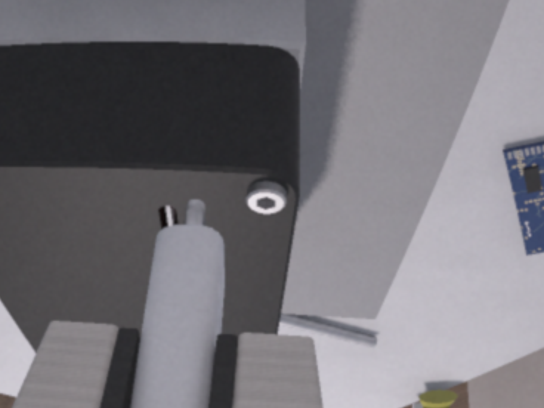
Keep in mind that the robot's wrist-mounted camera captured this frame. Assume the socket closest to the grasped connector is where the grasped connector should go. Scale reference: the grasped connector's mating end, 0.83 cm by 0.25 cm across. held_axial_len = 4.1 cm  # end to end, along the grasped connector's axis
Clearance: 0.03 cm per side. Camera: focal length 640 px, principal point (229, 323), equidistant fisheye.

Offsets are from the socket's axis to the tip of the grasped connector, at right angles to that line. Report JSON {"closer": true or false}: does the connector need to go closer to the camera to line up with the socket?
{"closer": false}
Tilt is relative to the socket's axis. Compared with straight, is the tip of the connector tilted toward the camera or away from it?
The tip is tilted 6° away from the camera.
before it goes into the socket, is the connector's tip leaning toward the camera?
no
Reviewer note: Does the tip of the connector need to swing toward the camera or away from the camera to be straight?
The tip needs to swing 6° toward the camera.
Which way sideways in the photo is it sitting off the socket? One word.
right
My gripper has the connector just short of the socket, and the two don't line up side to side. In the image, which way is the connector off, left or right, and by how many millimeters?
Right, 4 mm
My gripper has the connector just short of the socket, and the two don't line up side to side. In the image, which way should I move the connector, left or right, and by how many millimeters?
Left, 4 mm
